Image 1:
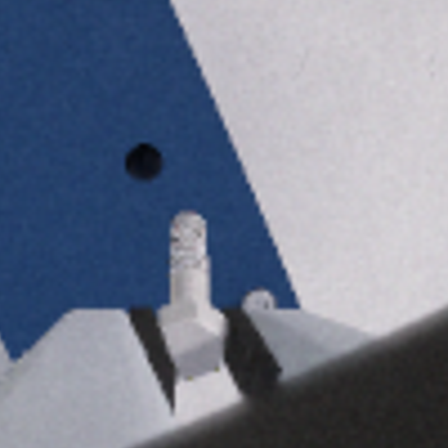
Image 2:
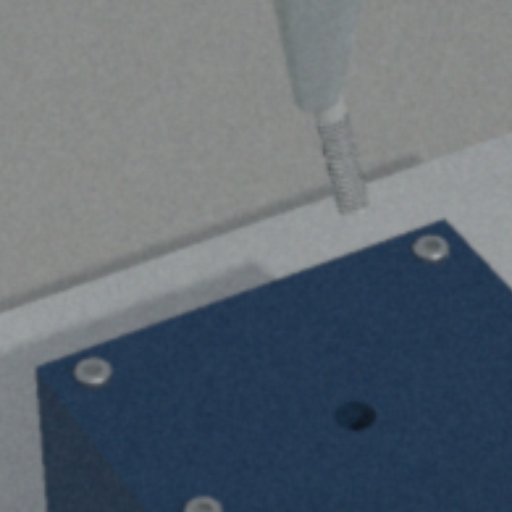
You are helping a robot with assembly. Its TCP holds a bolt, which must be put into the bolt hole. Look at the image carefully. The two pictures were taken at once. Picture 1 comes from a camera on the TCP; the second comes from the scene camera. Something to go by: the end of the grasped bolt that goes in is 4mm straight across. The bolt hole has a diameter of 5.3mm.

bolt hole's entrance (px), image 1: (144, 163)
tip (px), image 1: (187, 227)
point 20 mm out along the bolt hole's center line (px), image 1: (163, 194)
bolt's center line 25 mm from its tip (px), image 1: (190, 345)
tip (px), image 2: (353, 207)
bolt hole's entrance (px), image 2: (355, 416)
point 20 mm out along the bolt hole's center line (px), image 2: (357, 292)
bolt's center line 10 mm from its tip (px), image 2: (336, 135)
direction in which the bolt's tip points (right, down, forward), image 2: [0.20, 0.75, 0.63]
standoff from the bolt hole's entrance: 33.8 mm
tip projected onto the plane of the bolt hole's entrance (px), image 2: (350, 421)
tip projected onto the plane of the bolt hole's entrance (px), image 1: (150, 167)
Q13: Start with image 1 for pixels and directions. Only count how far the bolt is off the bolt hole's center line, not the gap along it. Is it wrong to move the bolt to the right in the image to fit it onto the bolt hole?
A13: Yes
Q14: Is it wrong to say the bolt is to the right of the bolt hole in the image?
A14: No
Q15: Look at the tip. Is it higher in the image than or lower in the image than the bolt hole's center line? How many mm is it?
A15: lower, 0.7 mm
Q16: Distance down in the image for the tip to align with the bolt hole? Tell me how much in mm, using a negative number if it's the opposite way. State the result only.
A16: -0.7
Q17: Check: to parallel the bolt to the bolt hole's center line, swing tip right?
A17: no
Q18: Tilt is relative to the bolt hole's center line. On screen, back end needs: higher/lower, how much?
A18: Higher, 12°
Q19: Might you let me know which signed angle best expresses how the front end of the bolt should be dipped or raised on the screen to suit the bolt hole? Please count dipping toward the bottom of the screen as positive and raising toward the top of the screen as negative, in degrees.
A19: +12°
